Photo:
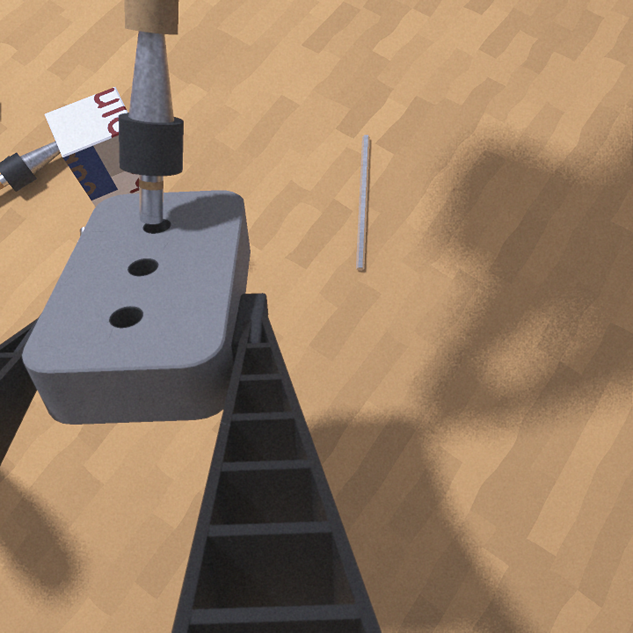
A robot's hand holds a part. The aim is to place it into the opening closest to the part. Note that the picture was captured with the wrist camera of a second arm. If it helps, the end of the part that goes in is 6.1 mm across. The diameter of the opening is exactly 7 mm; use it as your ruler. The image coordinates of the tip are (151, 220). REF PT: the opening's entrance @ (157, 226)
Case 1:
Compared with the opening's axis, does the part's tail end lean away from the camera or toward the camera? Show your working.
If it were straight, the part would be seen about 60° from end-on
It's seen about 72° from end-on
Its tail end leans 72 - 60 = 12° away from the camera, so its tip points toward the camera
=> away
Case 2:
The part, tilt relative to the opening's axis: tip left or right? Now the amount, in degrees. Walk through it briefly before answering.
Tip at (151, 220)
50 mm back along its center line: (151, 11)
If it were straight, that would be at (100, 17)
The difference has a component of 52.8 px right
At about 4.63 px/mm, that's 52.8 / 4.63 = 11.4 mm
Its tail end leans asin(11.4 / 50) = 13° that way, so its tip points left
=> left, 13°
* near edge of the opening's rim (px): (158, 232)
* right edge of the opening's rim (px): (169, 223)
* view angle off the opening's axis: 60°
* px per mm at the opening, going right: 3.8
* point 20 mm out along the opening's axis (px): (140, 157)
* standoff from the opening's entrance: 2.5 mm
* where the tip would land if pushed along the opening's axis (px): (153, 228)
